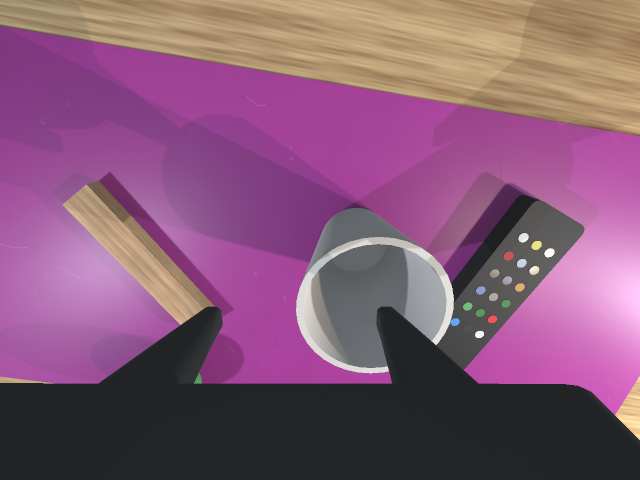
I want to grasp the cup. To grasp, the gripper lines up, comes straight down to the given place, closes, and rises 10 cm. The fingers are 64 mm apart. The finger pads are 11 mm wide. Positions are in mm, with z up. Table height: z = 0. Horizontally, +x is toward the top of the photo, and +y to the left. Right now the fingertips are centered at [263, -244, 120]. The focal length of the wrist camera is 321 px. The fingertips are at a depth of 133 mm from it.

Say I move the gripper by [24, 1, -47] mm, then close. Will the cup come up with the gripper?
No

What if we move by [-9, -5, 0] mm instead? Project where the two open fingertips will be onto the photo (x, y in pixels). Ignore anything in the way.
[235, 335] and [386, 335]

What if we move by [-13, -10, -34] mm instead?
[262, 301] and [383, 301]

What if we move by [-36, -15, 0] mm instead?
[262, 385] and [404, 385]

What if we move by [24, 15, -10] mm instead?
[187, 254] and [340, 253]

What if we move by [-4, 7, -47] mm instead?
[235, 275] and [350, 274]

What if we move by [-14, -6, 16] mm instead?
[229, 371] and [396, 371]

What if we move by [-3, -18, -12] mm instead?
[271, 308] and [412, 308]

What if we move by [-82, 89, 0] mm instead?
[62, 455] and [189, 455]
